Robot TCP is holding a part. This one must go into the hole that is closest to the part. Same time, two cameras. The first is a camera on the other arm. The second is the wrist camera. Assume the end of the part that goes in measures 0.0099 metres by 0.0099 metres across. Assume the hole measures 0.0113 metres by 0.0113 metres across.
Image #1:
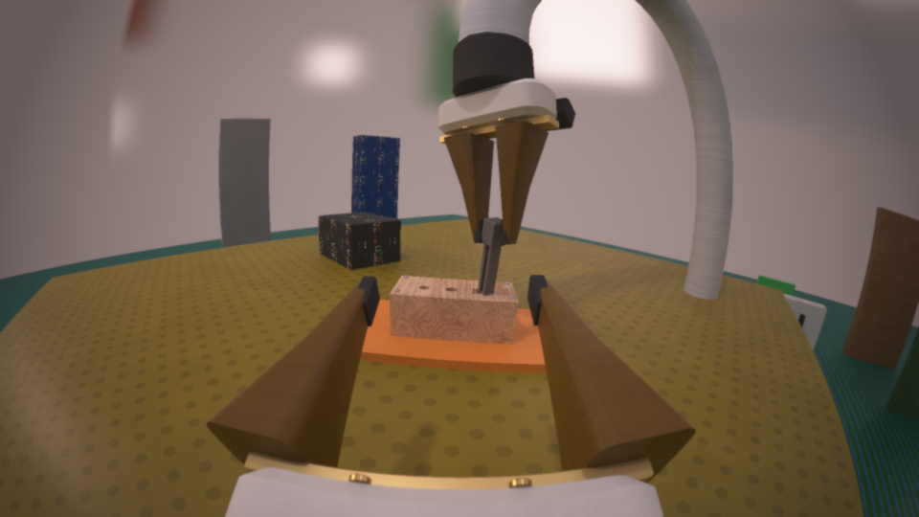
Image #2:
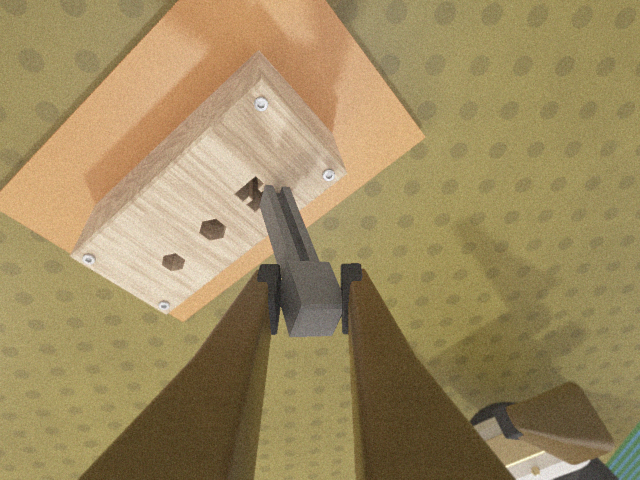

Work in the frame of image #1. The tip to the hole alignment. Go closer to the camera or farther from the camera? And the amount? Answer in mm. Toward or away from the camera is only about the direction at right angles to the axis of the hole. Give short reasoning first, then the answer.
Image #1: tip at (485, 292), hole at (479, 291)
Image #2: tip at (274, 195), hole at (255, 194)
Let g be the gap along the axis, d the offset away from image #1's camera, and s the offset to the right in image #1
s ≈ 5.6 mm
In image #1 it looks -0.6 mm out along the axis: 0.94 g + 0.34 d = -0.6
In image #2 it looks 0.6 mm out along the axis: 0.51 g - 0.67 d - 0.55 s = 0.6
Solving: g = 1.1 mm, d = -4.7 mm
=> 4.7 mm farther
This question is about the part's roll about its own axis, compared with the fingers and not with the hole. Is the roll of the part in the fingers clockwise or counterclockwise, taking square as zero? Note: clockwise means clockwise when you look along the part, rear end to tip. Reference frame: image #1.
clockwise
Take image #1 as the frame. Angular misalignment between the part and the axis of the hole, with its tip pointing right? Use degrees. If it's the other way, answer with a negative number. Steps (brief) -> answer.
Tip at (485, 292)
50 mm back along its center line: (493, 236)
If it were straight, that would be at (490, 234)
The difference has a component of 4.0 px right
At about 1.26 px/mm, that's 4.0 / 1.26 = 3.2 mm
Its rear end leans asin(3.2 / 50) = 4° that way, so its tip points left
=> -4
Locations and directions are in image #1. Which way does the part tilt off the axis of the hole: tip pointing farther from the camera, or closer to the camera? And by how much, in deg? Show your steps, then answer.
If it were straight, the part would be seen about 70° from end-on
It's seen about 61° from end-on
Its rear end leans 70 - 61 = 9° closer to the camera, so its tip points farther from the camera
=> 9° farther
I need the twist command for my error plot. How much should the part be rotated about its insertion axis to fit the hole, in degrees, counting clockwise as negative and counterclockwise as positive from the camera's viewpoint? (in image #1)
-34°
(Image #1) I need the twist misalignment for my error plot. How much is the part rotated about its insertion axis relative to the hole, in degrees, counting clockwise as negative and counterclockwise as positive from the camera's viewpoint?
34°
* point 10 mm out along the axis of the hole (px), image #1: (479, 280)
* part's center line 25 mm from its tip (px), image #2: (288, 236)
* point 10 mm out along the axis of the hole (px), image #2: (255, 208)
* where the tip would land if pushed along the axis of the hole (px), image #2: (274, 194)
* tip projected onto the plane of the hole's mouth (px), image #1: (485, 293)
